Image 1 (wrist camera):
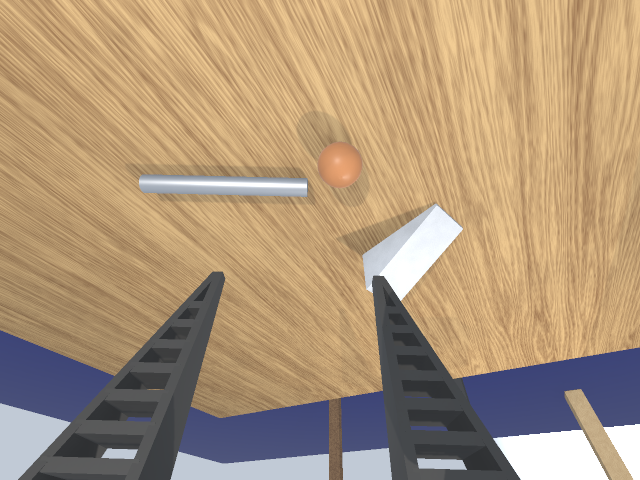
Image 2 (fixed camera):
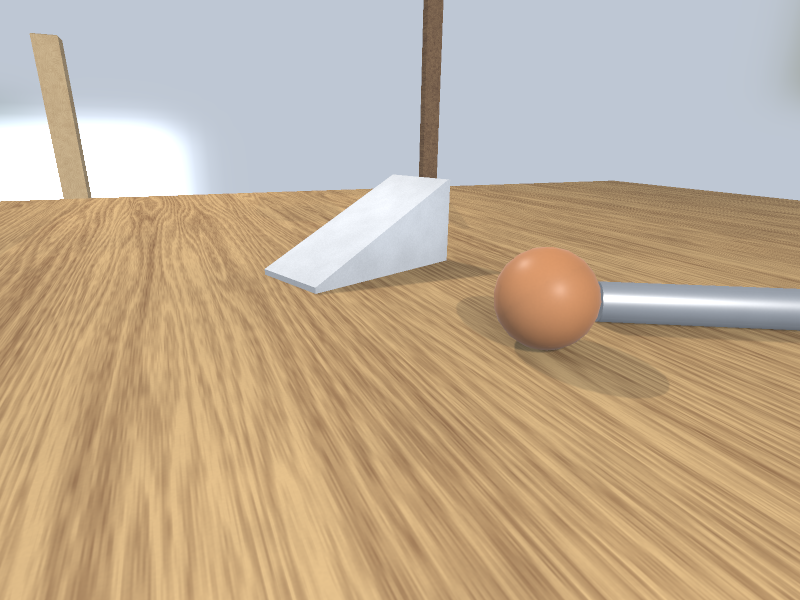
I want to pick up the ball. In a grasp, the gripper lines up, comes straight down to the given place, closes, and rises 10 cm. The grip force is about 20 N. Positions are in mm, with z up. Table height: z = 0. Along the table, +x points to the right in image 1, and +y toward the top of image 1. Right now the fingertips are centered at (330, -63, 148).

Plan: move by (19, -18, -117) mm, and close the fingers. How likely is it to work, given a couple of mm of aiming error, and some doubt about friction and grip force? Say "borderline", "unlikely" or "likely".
unlikely
